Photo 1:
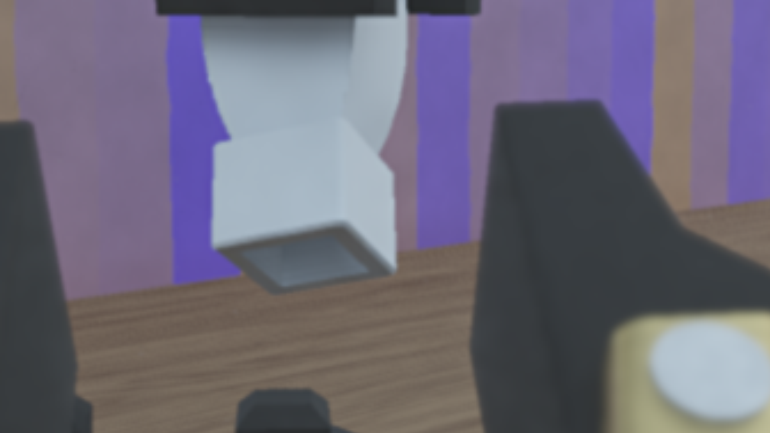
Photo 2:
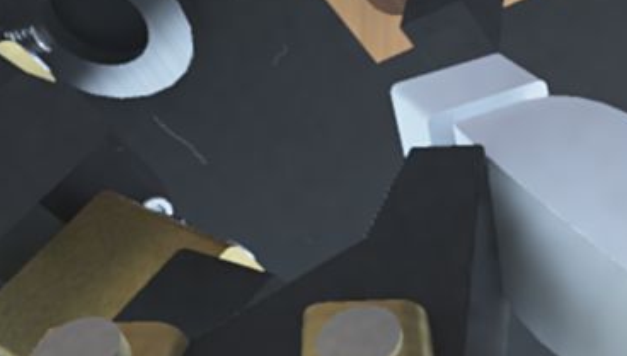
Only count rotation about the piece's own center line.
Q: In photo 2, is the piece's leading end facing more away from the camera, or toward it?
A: away
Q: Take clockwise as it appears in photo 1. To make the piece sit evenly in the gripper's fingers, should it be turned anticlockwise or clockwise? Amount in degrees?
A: anticlockwise, 4 degrees
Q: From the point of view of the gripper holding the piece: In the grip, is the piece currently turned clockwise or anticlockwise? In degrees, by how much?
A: anticlockwise, 4 degrees
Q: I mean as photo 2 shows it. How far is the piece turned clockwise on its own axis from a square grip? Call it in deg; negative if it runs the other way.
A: -4
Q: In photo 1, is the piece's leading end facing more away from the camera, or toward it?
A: toward
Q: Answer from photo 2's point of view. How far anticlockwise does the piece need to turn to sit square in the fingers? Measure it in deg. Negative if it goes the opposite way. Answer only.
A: -4
